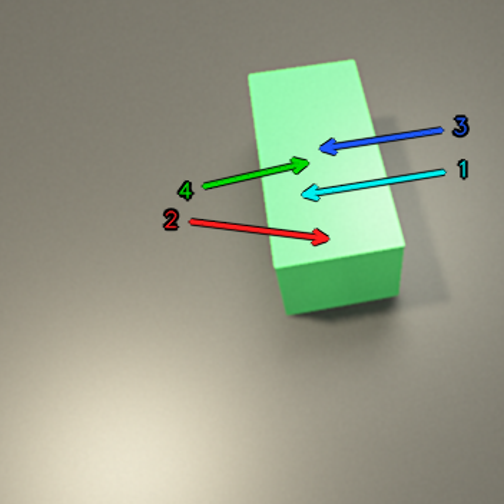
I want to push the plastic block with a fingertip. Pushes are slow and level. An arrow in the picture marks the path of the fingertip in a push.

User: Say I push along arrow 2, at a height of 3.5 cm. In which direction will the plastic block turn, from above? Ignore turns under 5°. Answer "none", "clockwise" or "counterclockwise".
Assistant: counterclockwise
